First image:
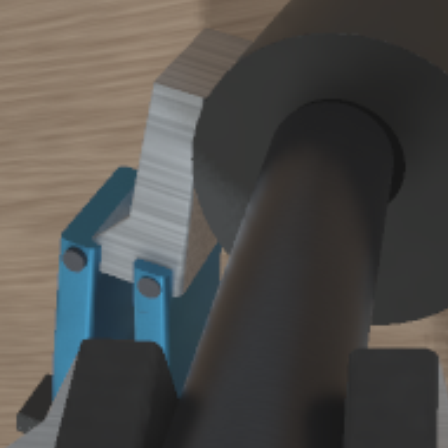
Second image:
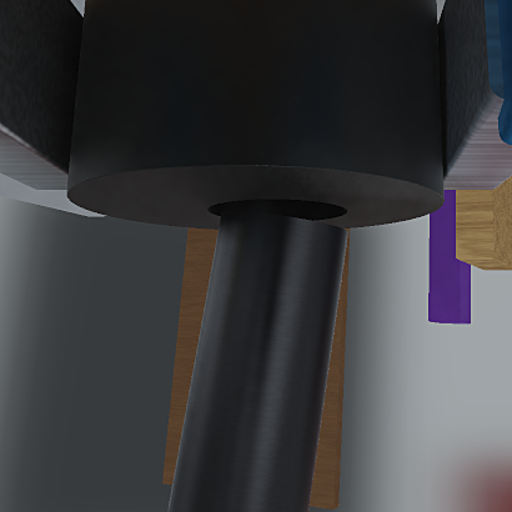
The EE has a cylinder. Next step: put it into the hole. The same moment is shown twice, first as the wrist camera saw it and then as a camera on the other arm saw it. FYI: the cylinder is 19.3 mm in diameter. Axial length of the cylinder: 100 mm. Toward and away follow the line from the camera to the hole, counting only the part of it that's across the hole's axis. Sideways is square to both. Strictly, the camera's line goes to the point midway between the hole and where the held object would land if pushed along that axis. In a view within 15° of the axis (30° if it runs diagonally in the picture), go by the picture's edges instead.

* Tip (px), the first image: (331,158)
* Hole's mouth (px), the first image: (339,159)
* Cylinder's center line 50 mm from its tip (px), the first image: (283,353)
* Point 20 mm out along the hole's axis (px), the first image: (303,224)
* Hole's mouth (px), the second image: (277,211)
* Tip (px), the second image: (285,222)
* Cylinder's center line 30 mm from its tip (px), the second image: (251,431)
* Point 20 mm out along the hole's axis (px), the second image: (275,349)
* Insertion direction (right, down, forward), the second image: [0.00, -0.97, 0.26]
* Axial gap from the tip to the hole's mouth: 2 mm
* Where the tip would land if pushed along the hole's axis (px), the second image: (285,212)
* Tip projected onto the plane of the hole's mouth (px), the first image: (333,154)
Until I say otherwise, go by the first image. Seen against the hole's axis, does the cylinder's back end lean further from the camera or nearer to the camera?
Nearer
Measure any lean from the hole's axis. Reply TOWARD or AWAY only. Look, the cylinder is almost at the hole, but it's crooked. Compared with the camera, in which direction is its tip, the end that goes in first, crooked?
AWAY
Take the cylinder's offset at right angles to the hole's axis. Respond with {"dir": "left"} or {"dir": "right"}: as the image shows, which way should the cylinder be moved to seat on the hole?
{"dir": "right"}
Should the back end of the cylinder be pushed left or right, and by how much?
Left, 7°
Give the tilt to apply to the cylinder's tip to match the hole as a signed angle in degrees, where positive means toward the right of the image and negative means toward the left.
+7°
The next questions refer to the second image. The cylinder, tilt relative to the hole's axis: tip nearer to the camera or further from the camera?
Nearer
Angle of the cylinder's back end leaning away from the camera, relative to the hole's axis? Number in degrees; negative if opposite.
+3
